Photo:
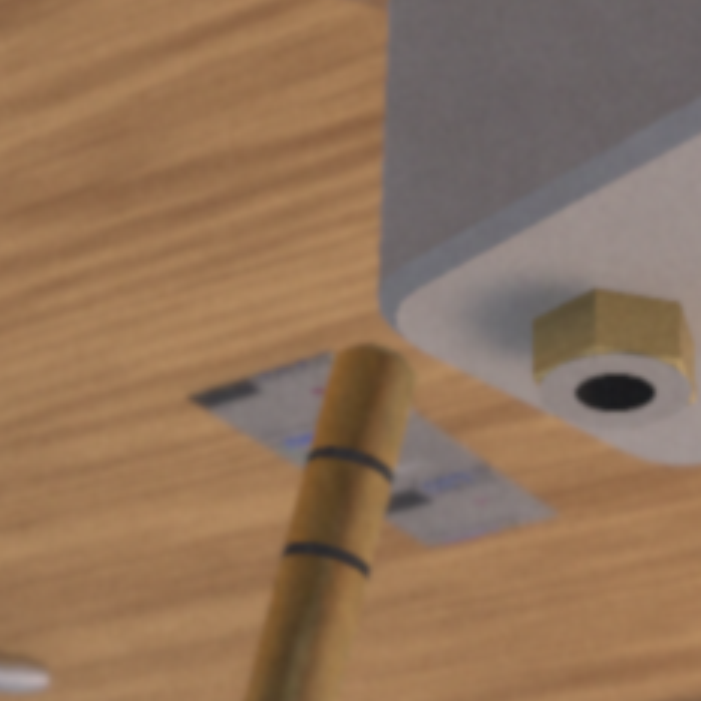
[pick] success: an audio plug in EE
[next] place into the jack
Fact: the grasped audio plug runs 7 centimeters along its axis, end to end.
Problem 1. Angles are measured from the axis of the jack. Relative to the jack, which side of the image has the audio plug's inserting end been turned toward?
Right
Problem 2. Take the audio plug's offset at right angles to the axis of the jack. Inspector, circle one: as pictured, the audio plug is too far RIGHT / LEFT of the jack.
Left
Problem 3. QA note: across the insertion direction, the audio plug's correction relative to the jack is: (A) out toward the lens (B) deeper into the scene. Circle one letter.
B
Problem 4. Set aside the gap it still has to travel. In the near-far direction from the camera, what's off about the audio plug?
It's too near the camera.
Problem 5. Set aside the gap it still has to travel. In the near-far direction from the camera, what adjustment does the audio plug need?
Move it farther from the camera.
